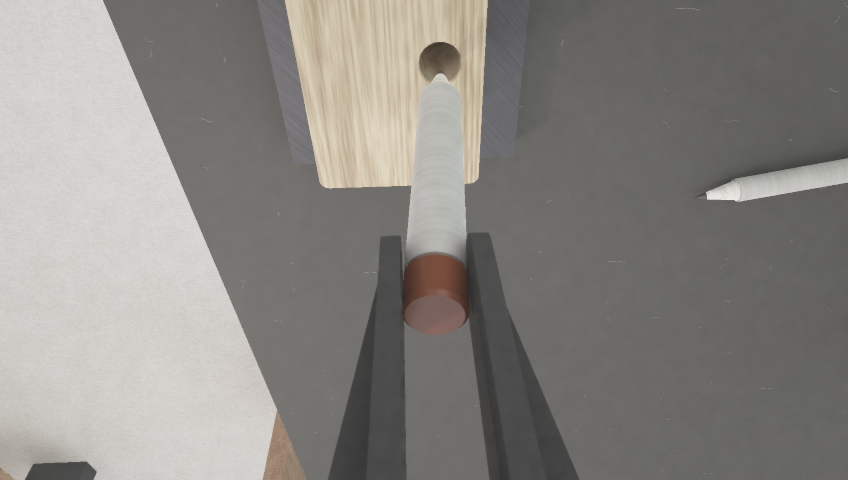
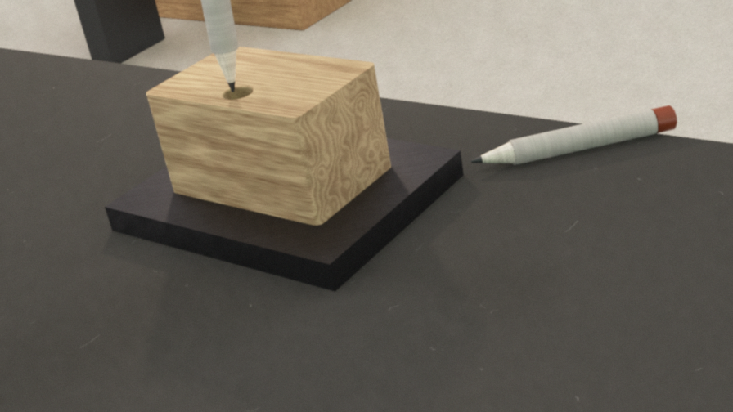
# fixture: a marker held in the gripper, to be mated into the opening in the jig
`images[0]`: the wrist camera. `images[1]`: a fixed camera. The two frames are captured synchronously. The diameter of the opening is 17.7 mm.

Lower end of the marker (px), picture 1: [440, 72]
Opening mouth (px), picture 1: [440, 63]
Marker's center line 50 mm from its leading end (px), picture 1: [439, 133]
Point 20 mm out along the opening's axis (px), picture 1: [442, 85]
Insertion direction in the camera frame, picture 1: [-0.02, -0.66, 0.75]
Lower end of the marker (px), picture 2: [233, 91]
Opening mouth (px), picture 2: [237, 92]
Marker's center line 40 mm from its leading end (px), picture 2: [220, 25]
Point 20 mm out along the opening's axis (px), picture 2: [230, 60]
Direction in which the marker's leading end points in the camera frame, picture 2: [0.12, 0.88, 0.45]
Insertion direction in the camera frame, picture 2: [0.16, 0.86, 0.49]
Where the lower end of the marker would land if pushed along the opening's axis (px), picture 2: [233, 92]
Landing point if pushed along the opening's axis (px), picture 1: [440, 72]

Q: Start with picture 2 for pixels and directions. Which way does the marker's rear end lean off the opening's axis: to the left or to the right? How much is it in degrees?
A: Right, 2°

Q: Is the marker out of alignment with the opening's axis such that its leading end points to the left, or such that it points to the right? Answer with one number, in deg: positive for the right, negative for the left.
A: -2

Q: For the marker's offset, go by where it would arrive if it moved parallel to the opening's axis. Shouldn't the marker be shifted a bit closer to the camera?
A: Yes

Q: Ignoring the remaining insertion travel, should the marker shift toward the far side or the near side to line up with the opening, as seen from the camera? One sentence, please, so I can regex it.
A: It should shift toward the near side.

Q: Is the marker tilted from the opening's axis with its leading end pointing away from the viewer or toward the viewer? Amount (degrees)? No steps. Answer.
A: Toward, 2°

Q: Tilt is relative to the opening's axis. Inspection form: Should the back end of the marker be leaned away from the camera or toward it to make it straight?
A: The back end should be leaned 2° toward the camera.

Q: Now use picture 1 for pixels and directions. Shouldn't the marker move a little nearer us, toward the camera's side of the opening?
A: Yes

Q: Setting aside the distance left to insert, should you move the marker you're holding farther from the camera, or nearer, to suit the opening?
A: Nearer
